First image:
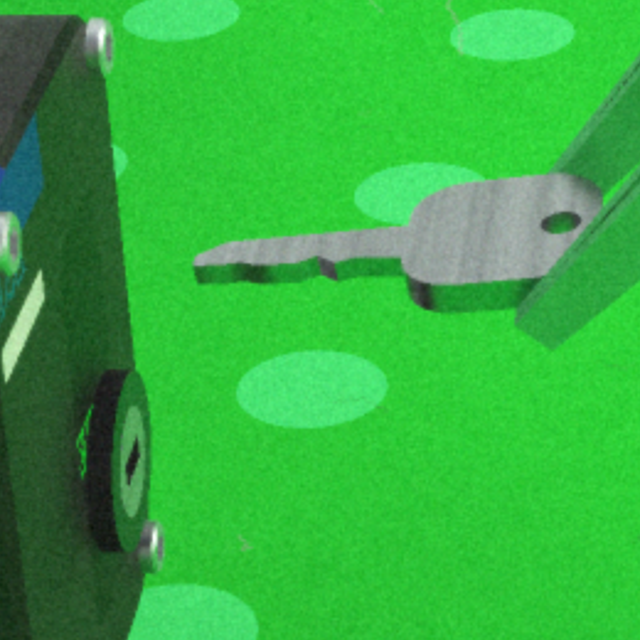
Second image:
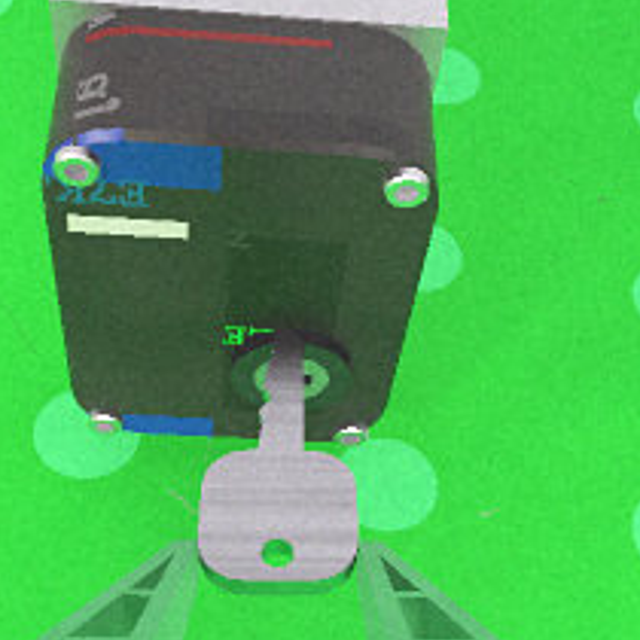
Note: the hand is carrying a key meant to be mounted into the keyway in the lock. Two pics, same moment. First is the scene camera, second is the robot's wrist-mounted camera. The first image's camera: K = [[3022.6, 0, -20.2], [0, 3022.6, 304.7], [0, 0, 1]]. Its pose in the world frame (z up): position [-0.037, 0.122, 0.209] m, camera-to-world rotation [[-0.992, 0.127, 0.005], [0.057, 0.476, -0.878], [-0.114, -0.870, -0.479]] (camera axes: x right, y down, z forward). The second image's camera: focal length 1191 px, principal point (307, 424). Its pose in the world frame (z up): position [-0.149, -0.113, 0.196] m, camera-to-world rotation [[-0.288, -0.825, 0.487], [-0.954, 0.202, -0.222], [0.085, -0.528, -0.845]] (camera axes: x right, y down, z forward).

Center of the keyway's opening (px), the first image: (132, 461)
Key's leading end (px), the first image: (196, 270)
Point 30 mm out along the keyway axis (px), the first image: (412, 470)
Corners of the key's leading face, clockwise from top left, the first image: (195, 255), (200, 275), (197, 284), (192, 265)
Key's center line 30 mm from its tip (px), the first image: (490, 243)
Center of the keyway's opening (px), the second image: (291, 378)
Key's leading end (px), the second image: (282, 333)
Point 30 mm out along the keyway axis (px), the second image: (288, 546)
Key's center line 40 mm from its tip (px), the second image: (277, 580)
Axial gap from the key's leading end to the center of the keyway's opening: 9.6 mm
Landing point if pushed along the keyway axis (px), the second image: (283, 278)
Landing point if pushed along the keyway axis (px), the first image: (104, 268)
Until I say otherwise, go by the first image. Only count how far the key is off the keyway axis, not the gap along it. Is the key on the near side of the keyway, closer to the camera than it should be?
Yes
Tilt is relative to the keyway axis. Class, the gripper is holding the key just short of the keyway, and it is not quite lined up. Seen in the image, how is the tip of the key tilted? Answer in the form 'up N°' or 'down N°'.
down 6°
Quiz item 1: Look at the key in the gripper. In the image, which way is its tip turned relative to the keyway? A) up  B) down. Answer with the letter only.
B
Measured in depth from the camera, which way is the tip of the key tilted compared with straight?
Away from the camera
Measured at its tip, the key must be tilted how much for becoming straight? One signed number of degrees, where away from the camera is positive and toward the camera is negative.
-4°
